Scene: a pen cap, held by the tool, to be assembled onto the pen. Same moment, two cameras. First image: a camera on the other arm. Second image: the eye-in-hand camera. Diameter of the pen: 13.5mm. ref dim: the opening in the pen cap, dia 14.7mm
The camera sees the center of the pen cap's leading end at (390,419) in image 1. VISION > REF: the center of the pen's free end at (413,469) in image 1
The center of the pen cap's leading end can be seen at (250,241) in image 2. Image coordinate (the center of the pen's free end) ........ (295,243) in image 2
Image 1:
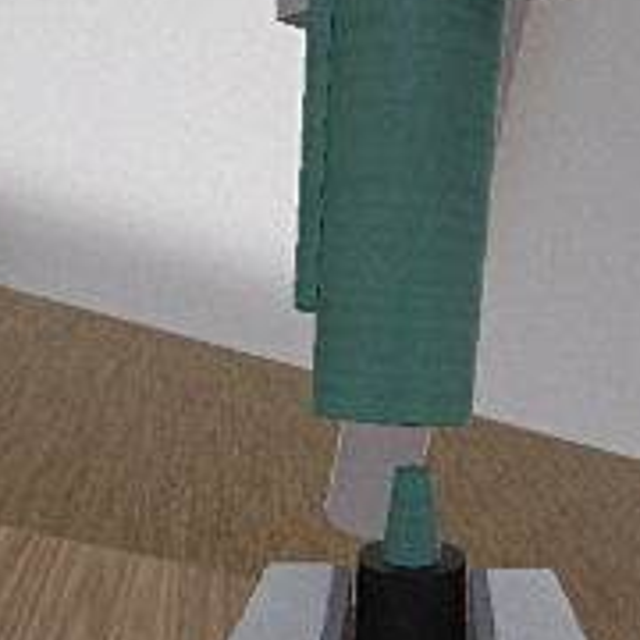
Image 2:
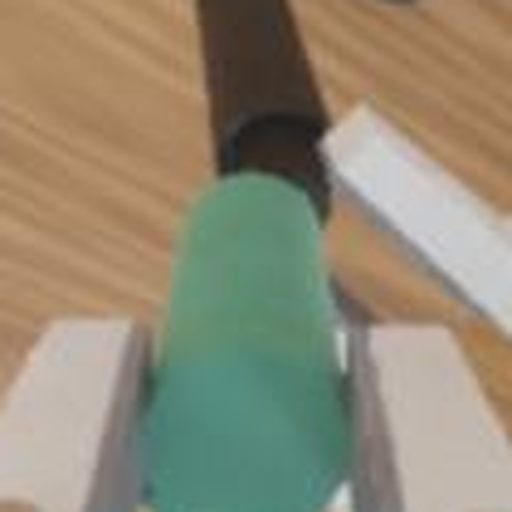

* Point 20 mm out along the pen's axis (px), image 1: (418,278)
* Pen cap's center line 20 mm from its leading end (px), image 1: (403,233)
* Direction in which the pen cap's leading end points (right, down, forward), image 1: [-0.07, 0.97, 0.22]
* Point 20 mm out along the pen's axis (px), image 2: (313,322)
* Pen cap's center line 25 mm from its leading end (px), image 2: (248,315)
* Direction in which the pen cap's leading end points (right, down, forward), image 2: [0.05, -0.37, 0.93]
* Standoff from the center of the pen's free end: 4.0 mm
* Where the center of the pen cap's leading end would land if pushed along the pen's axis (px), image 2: (248,227)
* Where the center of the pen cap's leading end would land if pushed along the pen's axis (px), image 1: (390,454)
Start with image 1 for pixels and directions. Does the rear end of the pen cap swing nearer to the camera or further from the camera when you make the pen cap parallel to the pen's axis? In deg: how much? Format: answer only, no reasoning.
9.4° nearer
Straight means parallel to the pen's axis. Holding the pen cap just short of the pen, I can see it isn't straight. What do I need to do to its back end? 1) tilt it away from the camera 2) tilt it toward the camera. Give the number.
2
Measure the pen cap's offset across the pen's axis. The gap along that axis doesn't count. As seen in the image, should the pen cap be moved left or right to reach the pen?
Right
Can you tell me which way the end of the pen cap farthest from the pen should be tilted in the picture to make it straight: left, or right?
Left
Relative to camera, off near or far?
Far
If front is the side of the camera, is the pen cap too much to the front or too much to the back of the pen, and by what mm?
Too much to the back, 6.3 mm.
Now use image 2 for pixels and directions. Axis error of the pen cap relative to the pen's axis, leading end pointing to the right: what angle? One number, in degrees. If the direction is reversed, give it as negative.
2.9
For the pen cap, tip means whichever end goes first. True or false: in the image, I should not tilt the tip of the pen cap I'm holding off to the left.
False
